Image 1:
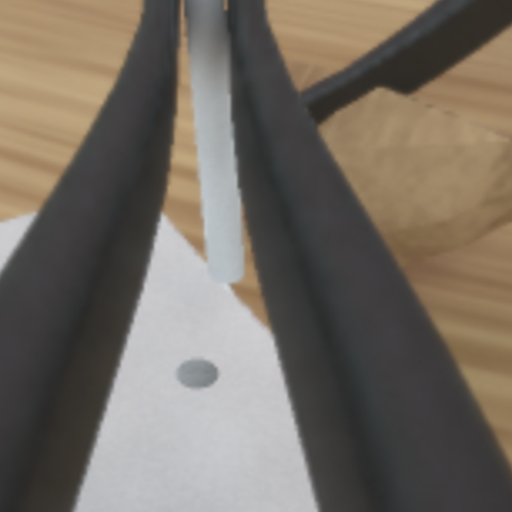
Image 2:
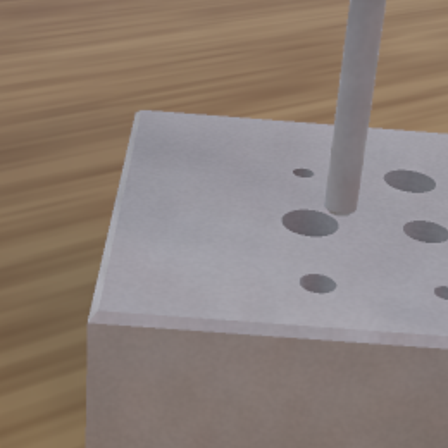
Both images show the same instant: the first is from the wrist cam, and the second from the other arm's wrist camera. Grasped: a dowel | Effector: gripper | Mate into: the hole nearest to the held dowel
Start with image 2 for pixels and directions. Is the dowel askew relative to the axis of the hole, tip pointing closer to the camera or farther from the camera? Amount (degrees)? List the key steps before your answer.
Tip at [339, 212]
20 mm back along its center line: [361, 53]
If it were straight, that would be at [363, 57]
The difference has a component of 4.8 px farther from the camera
At about 2.71 px/mm, that's 4.8 / 2.71 = 1.8 mm
Its rear end leans asin(1.8 / 20) = 5° that way, so its tip points closer to the camera
Answer: 5 deg closer

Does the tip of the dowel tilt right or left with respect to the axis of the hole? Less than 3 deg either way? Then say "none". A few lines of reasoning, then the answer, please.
Tip at [339, 212]
20 mm back along its center line: [361, 53]
If it were straight, that would be at [363, 57]
The difference has a component of 2.5 px left
At about 8.69 px/mm, that's 2.5 / 8.69 = 0.3 mm
Its rear end leans asin(0.3 / 20) = 1° that way, so its tip points right
Answer: none

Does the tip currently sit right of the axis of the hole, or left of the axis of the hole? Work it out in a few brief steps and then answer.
Tip at [339, 212], hole at [317, 283]
Gap along the axis ≈ 12.9 mm
Pushed straight in, it lands at [326, 300]
Its miss has a component of 11.0 px right
Scale that way ≈ 7.6 px/mm
Offset = 11.0 / 7.6 = 1.4 mm
Answer: Right

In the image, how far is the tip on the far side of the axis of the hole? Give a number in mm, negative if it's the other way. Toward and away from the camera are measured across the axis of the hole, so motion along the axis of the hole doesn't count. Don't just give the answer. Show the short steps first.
Image 2: tip at [339, 212], hole at [317, 283]
Image 1: tip at [226, 276], hole at [197, 373]
Let g be the gap along the axis, d the offset away from image 2's camera, and s the offset to the right in image 2
s ≈ 1.4 mm
In image 2 it looks 9.2 mm out along the axis: 0.86 g + 0.51 d = 9.2
In image 1 it looks 3.1 mm across the axis (right is positive): -0.93 d - 0.37 s = 3.1
Solving: g = 13.0 mm, d = -3.9 mm
Answer: -3.9

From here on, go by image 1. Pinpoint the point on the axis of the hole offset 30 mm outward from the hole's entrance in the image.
[200, 168]

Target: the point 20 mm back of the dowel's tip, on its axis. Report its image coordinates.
[215, 135]

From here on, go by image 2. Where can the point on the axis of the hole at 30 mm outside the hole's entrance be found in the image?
[348, 69]

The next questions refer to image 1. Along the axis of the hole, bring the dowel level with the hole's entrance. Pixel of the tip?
[224, 357]

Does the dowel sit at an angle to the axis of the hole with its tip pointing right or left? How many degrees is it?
4 deg right
